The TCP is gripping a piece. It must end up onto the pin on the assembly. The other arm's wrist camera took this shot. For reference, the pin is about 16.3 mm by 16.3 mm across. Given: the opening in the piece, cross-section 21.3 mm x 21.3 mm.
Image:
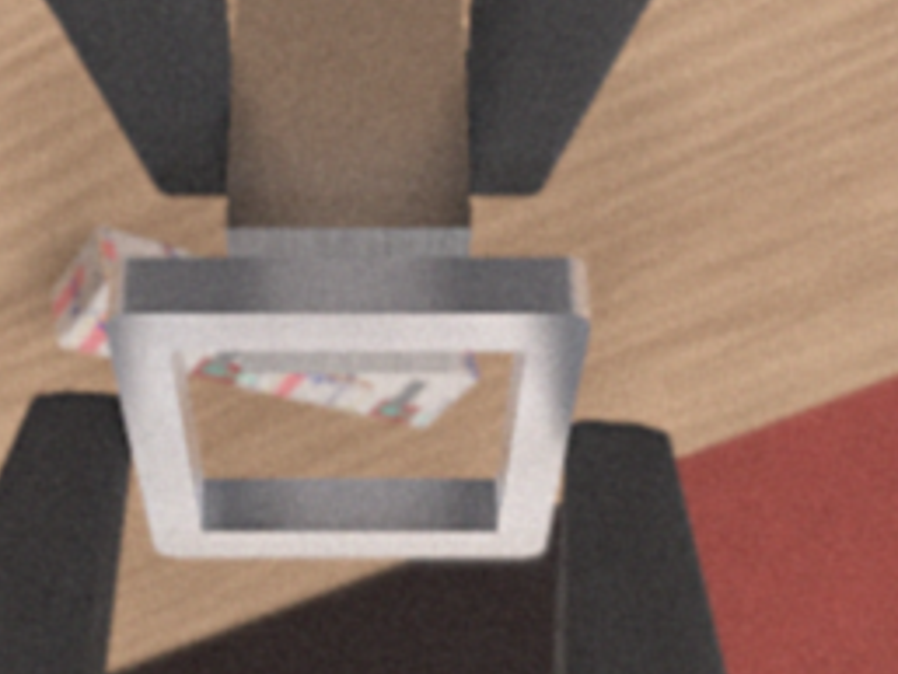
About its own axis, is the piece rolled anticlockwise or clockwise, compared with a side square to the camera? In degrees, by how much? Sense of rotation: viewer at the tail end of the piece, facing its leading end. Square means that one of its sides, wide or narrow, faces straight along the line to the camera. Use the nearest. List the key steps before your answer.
Across its leading end, its midline runs from (136, 393) to (561, 393)
Square to the camera, that would run from (136, 392) to (561, 394)
So it's rolled about 0°
Final answer: 0°
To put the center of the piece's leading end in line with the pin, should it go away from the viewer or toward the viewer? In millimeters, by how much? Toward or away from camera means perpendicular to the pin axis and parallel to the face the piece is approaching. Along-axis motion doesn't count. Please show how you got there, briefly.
Leading end at (349, 393), pin at (349, 306)
Gap along the axis ≈ 9.1 mm
Pushed straight on, it lands at (349, 284)
Its miss has a component of 21.3 px toward the viewer
Scale that way ≈ 9.13 px/mm
Offset = 21.3 / 9.13 = 2.3 mm
Final answer: away, 2.3 mm
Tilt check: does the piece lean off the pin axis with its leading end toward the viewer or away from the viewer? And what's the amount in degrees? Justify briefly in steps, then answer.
If it were straight, the piece would be seen about 55° from end-on
It's seen about 55° from end-on
Its tail end leans 55 - 55 = 0°
Final answer: 0°
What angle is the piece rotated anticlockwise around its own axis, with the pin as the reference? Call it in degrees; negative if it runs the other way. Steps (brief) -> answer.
Across its leading end, its midline runs from (136, 393) to (561, 393)
Matched to the pin, that would run from (136, 393) to (561, 393)
So it's rolled about 0°
Final answer: 0
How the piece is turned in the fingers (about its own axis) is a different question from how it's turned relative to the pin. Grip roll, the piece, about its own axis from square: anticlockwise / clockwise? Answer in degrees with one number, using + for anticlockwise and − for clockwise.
-1
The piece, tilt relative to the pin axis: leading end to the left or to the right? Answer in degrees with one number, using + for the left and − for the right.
0
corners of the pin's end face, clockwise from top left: (225, 227), (471, 227), (457, 374), (241, 374)
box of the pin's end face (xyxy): [225, 227, 471, 374]
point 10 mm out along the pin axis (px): (348, 424)
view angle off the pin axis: 52°
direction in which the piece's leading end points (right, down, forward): [0.00, -0.90, 0.43]
